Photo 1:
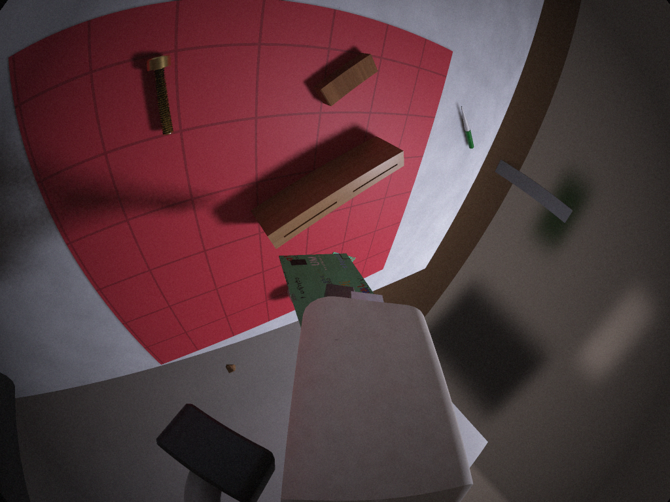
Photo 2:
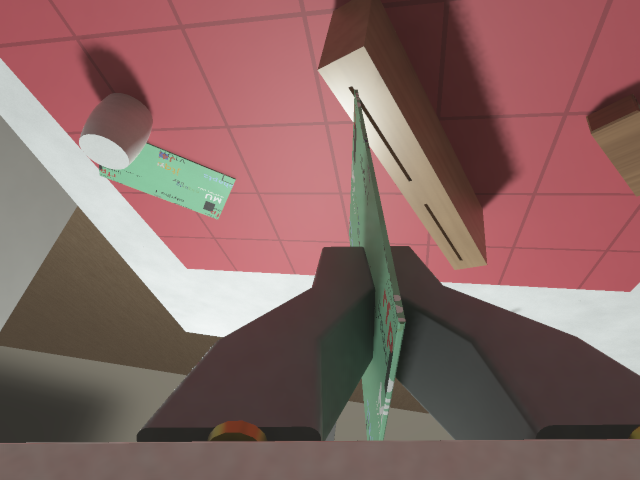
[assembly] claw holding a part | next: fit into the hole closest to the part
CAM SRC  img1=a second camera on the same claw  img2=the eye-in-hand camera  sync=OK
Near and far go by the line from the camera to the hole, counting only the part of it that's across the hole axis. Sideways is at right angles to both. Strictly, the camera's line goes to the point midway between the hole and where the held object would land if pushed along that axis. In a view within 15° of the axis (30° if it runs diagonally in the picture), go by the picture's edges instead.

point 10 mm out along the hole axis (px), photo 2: [381, 156]
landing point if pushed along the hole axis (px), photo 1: [294, 230]
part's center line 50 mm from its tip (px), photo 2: [365, 275]
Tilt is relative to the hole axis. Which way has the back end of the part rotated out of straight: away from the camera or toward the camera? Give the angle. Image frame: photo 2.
Toward the camera, 18°
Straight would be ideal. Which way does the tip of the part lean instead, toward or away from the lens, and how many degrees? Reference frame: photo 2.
Away from the lens, 18°
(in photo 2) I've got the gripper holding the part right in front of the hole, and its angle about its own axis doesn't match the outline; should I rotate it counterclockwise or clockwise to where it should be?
Rotate it 31° counterclockwise.
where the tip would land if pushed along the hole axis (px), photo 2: [362, 108]
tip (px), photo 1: [313, 254]
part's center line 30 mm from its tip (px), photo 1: [325, 278]
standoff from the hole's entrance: 32 mm
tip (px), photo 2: [352, 170]
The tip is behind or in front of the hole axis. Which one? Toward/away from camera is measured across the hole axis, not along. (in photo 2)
in front
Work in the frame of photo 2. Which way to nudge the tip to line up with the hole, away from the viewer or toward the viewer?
away
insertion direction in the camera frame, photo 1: [-0.56, -0.62, 0.54]
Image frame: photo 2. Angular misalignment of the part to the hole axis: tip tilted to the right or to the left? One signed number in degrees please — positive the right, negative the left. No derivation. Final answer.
-9
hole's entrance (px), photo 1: [310, 218]
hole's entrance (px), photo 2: [383, 139]
